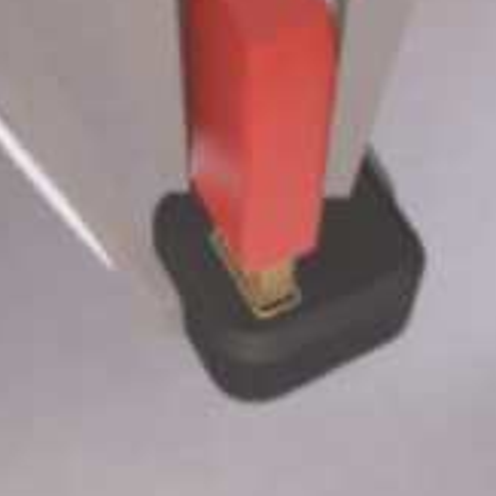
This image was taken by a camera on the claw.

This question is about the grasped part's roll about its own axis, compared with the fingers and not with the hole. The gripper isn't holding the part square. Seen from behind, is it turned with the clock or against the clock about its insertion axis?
It's turned against the clock.

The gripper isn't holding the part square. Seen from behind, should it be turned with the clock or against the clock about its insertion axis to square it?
It should be turned with the clock.

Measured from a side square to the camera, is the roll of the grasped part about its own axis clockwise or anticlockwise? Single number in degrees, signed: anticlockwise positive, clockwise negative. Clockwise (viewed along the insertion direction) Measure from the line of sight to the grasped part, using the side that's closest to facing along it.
28

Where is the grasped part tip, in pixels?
(253, 262)

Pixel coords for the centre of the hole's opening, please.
(255, 265)

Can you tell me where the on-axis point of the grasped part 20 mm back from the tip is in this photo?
(256, 176)

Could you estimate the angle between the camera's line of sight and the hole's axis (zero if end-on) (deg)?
28

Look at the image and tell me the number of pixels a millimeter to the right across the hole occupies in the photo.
8.1

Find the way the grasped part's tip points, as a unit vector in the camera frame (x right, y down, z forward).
[-0.02, 0.46, 0.89]

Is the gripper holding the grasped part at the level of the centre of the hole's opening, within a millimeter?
Yes

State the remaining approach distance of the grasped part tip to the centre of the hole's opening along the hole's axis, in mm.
0.1 mm

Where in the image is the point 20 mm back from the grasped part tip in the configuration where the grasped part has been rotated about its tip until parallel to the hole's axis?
(256, 176)

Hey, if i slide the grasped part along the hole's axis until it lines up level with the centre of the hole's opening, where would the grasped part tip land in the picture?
(253, 263)
